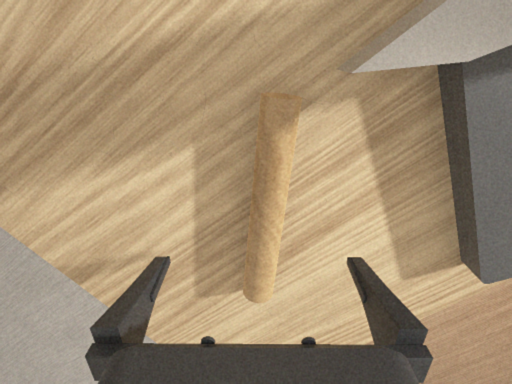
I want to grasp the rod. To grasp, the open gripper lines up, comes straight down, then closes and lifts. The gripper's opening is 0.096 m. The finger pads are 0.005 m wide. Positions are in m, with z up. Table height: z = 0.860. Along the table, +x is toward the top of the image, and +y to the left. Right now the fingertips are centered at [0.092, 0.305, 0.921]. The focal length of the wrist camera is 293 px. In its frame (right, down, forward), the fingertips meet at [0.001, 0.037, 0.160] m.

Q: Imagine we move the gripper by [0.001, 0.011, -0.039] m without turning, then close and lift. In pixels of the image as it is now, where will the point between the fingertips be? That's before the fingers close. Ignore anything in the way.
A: [241, 219]

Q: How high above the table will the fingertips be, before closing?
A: 0.022 m

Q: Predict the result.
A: A finger catches its edge, and pushes it aside.

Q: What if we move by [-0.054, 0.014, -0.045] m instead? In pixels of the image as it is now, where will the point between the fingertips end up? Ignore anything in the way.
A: [239, 278]

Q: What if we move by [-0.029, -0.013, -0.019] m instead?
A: [277, 276]

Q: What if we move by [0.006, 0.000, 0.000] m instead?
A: [258, 251]

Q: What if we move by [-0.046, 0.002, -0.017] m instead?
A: [255, 298]

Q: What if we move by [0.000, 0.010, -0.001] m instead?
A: [240, 258]

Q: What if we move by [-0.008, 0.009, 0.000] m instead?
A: [242, 270]

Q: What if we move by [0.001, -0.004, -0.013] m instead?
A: [264, 243]

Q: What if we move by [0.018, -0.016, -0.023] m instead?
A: [285, 210]
